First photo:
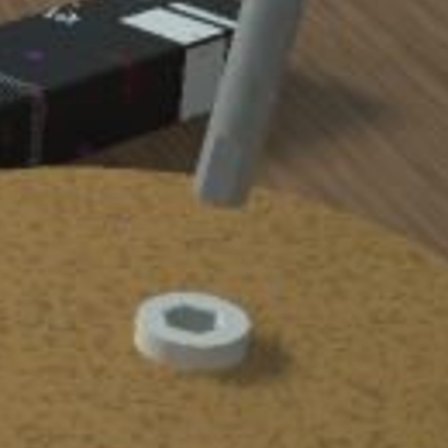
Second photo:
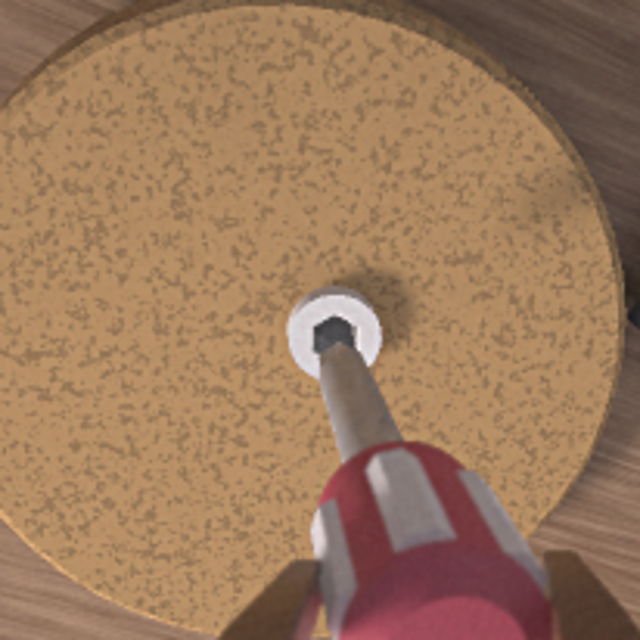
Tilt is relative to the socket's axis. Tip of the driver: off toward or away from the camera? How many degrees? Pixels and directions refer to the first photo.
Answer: Toward, 9°
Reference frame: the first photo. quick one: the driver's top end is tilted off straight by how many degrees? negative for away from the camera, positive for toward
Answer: -9°
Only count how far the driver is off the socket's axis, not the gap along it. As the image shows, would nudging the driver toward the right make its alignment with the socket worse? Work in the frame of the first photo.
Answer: Yes
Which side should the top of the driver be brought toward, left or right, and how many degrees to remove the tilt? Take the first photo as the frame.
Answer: Left, 9°
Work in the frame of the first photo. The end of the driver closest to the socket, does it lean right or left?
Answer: It leans left.
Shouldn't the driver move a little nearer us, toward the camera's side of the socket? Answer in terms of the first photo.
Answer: Yes
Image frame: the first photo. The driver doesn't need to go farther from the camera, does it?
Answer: No, it doesn't.
